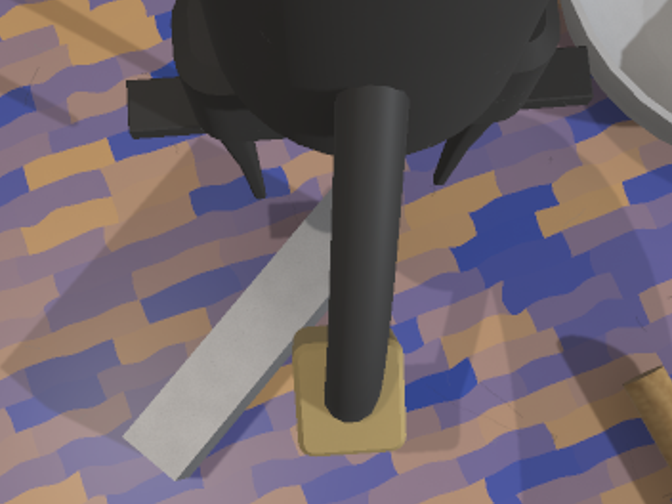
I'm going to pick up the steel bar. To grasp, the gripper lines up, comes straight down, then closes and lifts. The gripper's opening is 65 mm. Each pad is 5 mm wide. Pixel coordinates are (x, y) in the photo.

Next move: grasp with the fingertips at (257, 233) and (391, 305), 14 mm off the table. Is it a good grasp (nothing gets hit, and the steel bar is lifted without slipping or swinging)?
No.
